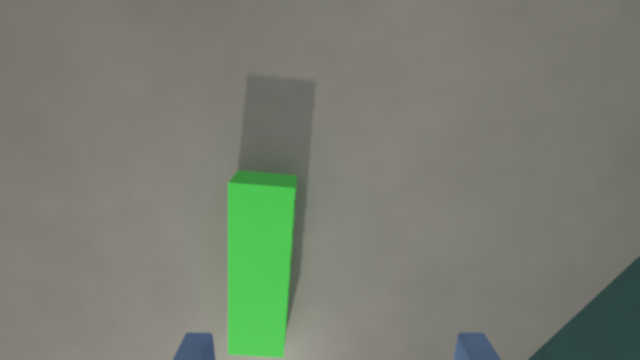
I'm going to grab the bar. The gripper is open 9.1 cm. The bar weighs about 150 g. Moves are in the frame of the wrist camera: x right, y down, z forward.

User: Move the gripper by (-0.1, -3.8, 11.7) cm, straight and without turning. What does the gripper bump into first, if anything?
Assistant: The bar

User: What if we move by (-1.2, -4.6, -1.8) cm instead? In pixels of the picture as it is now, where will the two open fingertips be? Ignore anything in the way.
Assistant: (158, 232) and (441, 233)

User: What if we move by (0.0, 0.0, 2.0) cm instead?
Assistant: (229, 323) and (436, 323)

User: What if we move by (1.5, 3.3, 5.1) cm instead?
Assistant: (274, 359) and (443, 359)

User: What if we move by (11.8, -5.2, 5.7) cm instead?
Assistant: (462, 199) and (625, 200)

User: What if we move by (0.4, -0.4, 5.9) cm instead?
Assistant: (255, 284) and (417, 285)
